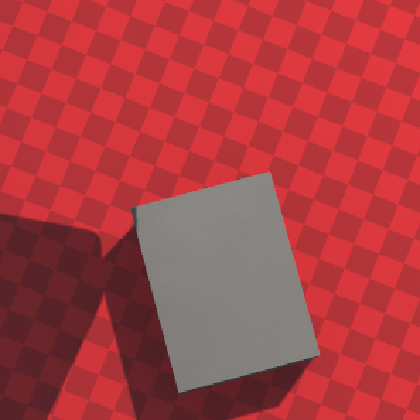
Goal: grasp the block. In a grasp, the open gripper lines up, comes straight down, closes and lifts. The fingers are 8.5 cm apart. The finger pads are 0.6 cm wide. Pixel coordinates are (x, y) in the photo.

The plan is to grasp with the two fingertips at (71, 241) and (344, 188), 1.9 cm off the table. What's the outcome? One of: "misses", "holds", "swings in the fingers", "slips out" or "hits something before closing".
holds
